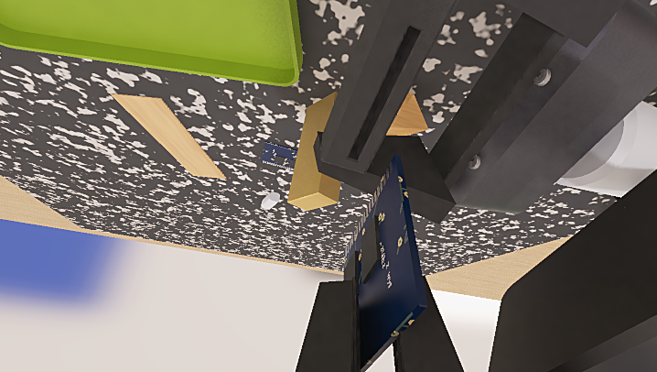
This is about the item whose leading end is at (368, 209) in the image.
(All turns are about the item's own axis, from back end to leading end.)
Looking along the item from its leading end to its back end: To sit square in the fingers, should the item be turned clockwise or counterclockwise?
clockwise
